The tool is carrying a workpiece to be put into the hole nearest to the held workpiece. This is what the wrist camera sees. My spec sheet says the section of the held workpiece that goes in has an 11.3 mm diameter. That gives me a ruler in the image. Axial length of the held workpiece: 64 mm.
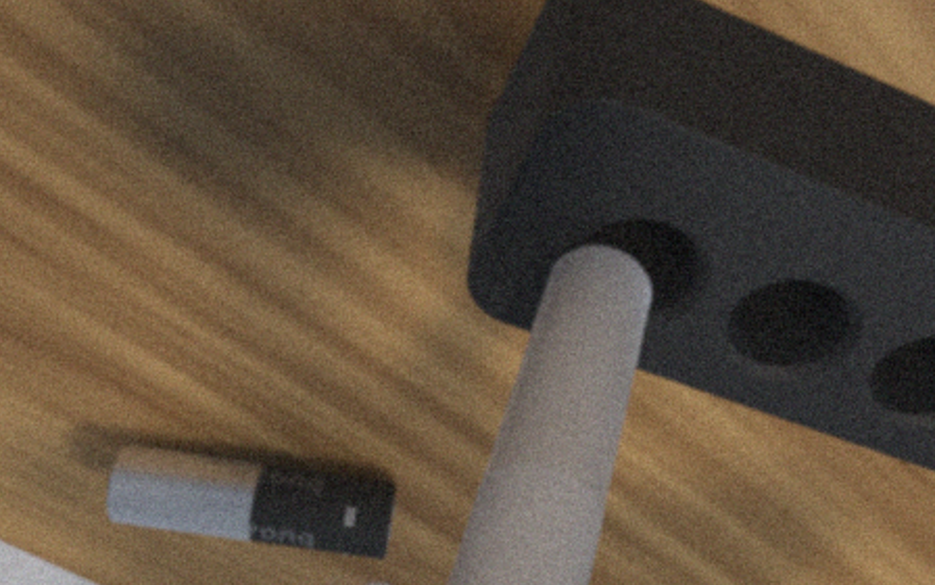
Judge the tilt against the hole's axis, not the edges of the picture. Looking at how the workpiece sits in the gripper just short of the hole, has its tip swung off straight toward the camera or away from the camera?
Its tip has swung 2° away from the camera.
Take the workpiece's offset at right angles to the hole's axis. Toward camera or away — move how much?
1.0 mm away from the camera.
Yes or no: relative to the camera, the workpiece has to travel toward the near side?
No
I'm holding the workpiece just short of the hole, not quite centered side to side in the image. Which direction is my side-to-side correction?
Rightward.
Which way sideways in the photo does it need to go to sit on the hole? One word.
right
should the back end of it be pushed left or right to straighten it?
right
